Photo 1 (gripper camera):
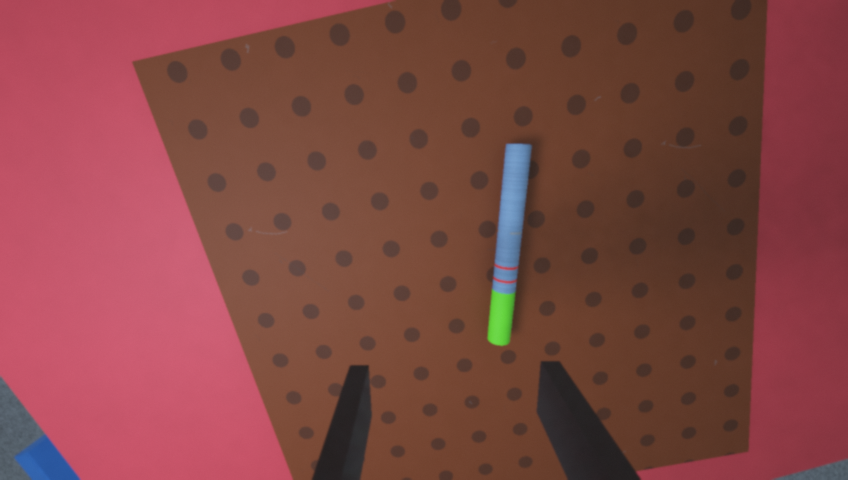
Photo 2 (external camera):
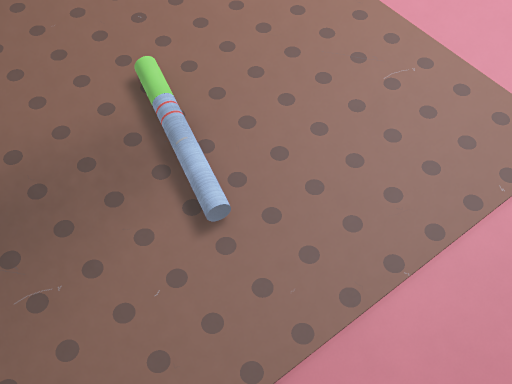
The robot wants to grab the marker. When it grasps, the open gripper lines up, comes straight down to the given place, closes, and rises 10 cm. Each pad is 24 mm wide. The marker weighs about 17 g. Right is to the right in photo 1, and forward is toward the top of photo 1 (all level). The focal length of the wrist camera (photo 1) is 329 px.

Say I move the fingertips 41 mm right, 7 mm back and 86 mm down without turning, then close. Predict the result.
The fingers miss it, and close on air.

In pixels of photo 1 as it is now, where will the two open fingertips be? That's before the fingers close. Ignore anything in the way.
(450, 310) and (552, 308)

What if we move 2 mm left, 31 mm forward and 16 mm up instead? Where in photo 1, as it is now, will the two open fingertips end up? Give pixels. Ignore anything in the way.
(355, 342) and (557, 338)

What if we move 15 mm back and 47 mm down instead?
(383, 355) and (506, 353)

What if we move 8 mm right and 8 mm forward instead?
(391, 372) and (560, 369)

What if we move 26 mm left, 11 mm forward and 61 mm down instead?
(339, 300) and (457, 298)
